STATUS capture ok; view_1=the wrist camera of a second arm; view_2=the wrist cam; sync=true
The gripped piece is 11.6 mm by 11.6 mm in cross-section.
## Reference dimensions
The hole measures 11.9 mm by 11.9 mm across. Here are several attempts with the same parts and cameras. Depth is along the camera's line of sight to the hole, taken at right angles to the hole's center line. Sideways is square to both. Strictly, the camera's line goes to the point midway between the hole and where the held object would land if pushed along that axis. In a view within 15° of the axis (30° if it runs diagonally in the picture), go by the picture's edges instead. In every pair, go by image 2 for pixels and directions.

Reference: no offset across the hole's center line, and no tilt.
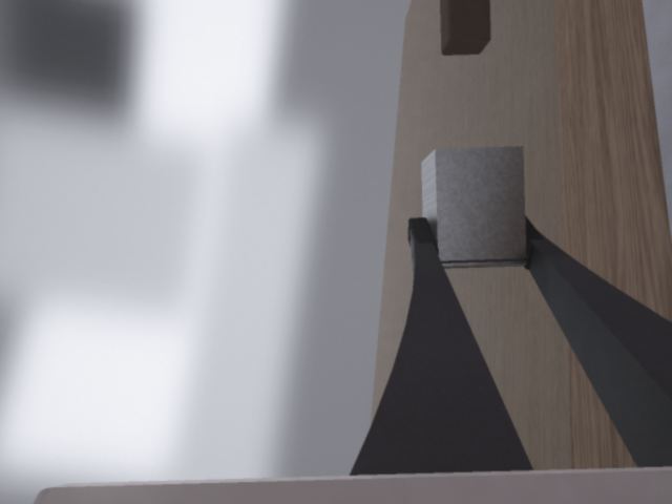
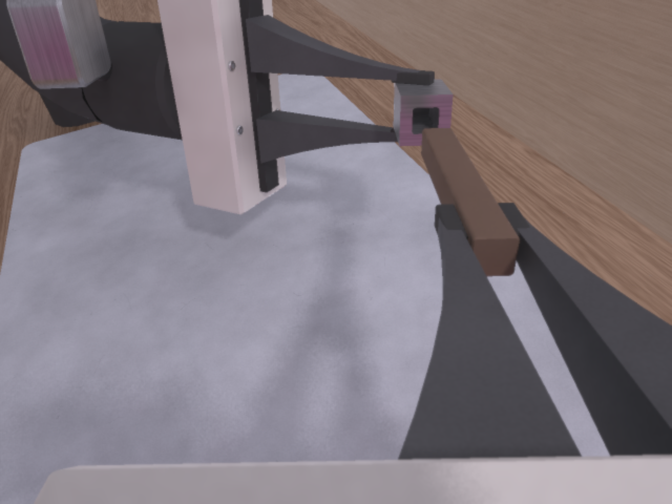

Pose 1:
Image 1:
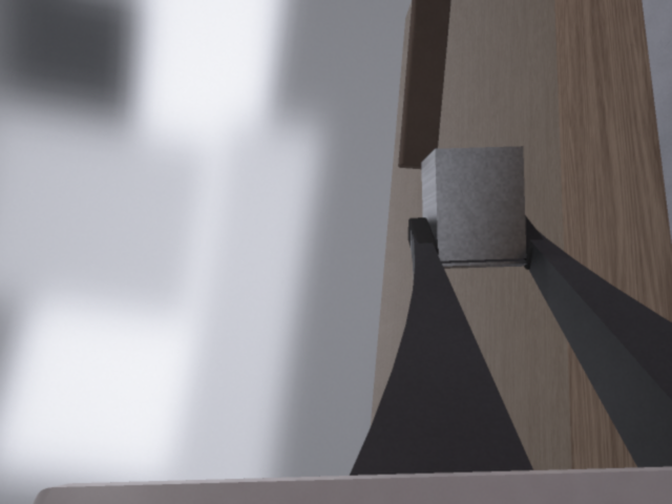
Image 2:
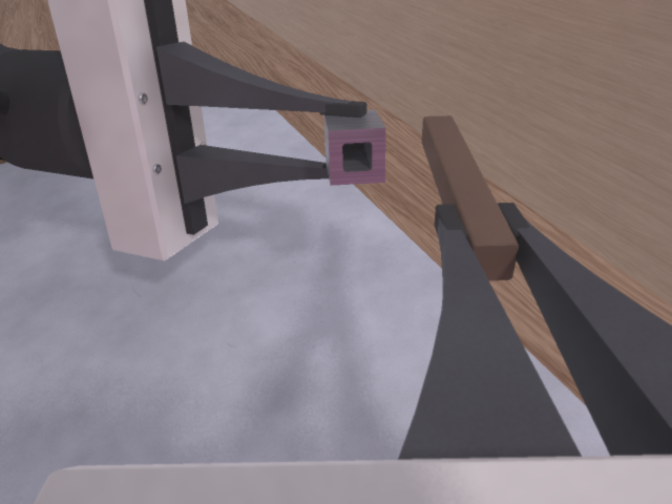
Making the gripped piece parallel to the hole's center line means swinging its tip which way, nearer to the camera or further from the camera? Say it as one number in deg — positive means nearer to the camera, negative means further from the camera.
-3
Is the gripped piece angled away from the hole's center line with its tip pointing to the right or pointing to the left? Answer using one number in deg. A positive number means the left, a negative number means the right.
-7

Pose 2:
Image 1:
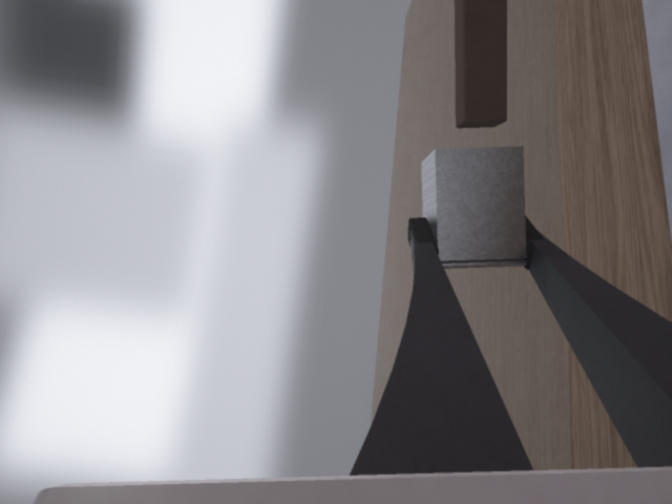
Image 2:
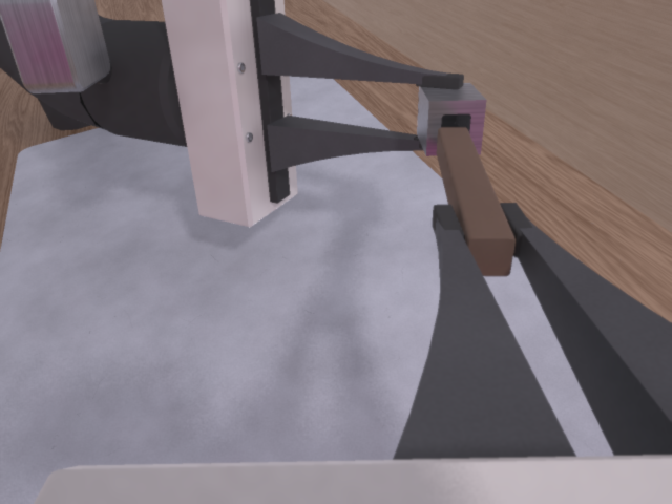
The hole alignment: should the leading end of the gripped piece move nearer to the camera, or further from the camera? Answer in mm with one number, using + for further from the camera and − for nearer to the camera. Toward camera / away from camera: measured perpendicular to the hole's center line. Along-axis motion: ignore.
-1
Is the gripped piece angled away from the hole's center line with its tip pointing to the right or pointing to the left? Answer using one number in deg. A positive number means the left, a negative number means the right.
-4

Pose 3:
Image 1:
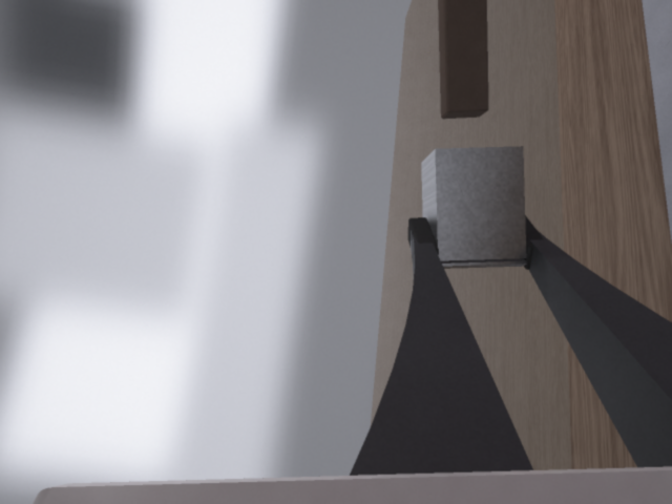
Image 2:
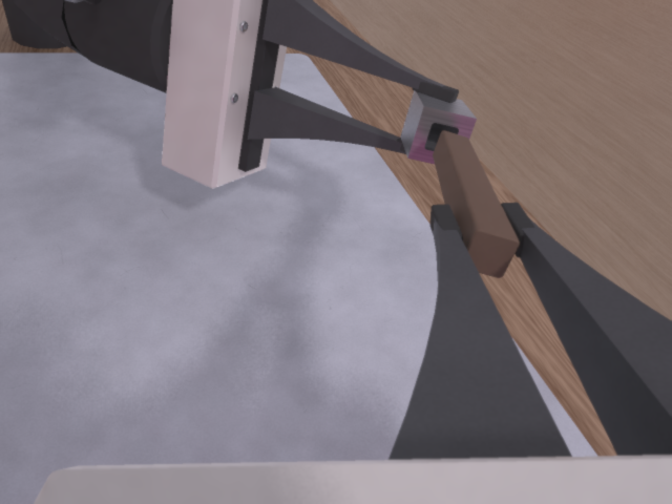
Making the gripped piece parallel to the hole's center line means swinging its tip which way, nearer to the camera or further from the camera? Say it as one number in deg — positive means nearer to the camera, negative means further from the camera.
4
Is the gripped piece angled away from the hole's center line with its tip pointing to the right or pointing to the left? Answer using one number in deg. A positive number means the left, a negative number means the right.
-3

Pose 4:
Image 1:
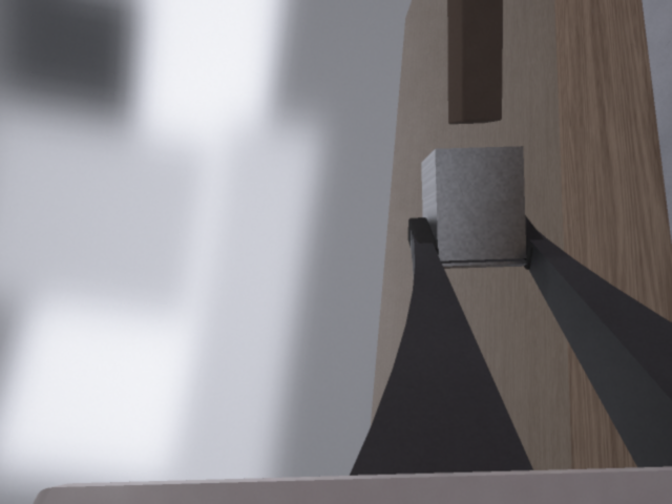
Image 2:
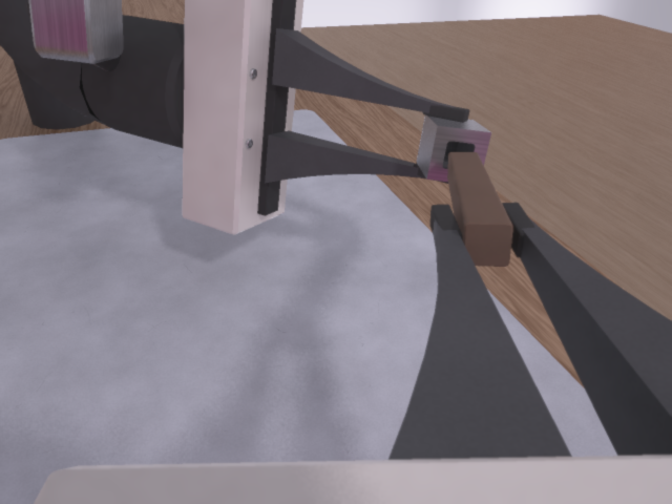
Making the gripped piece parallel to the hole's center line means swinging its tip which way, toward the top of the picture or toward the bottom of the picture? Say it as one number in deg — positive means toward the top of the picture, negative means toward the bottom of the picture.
2
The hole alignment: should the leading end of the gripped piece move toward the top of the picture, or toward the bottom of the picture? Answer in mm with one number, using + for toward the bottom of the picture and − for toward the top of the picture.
-2
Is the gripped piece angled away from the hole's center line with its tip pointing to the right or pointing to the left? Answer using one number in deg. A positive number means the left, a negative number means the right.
-9

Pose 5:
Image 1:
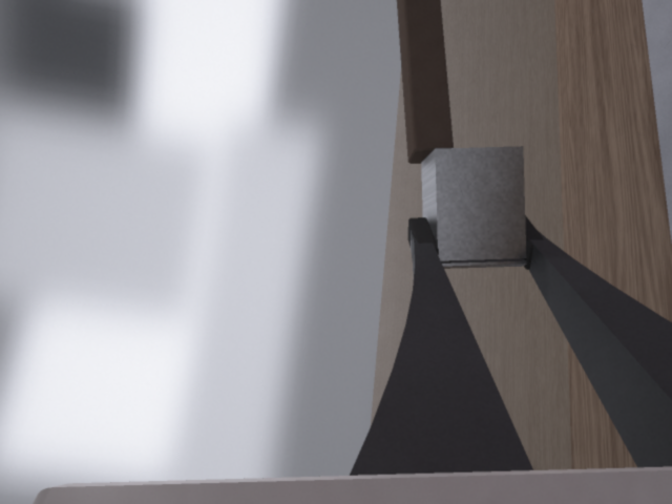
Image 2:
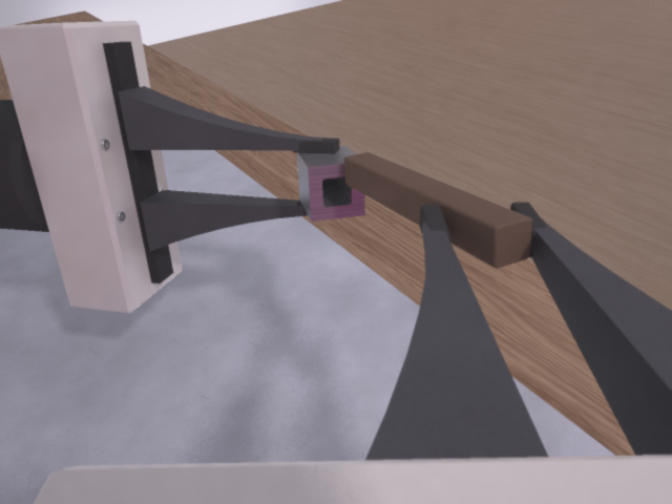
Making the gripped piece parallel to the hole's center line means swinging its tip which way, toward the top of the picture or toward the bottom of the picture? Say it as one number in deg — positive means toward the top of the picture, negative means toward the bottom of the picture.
1
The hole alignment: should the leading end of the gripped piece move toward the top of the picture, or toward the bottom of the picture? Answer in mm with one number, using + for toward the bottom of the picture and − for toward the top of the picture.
9
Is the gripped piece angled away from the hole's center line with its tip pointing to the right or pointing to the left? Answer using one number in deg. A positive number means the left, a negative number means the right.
11
